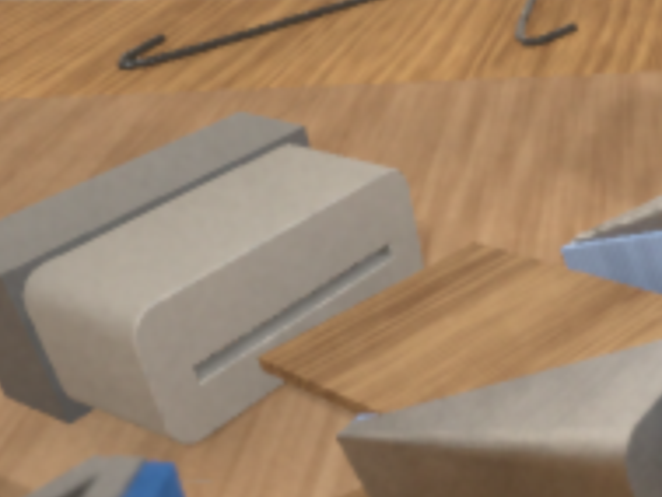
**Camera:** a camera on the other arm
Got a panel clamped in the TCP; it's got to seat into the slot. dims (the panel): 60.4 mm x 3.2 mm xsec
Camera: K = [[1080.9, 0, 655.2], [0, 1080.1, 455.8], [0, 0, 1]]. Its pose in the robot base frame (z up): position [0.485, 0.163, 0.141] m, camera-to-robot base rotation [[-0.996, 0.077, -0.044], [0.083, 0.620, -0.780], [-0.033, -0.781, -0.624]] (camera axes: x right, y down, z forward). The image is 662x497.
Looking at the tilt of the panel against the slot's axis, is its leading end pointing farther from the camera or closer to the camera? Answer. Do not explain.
Farther

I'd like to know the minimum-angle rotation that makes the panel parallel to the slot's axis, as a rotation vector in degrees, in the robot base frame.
[-3, -4, 9]

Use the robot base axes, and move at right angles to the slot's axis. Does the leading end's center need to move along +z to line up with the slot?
No

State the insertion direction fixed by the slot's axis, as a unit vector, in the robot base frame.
[0.82, -0.57, 0.00]

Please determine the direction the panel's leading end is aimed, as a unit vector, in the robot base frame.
[0.71, -0.69, -0.09]
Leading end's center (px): [375, 301]
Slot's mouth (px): [302, 307]
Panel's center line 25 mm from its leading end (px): [449, 328]
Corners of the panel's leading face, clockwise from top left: [256, 356], [474, 241], [477, 254], [261, 370]
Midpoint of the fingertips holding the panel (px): [484, 356]
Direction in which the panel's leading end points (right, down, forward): [-0.77, -0.30, 0.57]
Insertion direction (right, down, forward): [-0.86, -0.29, 0.41]
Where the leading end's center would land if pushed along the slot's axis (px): [313, 282]
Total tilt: 11°
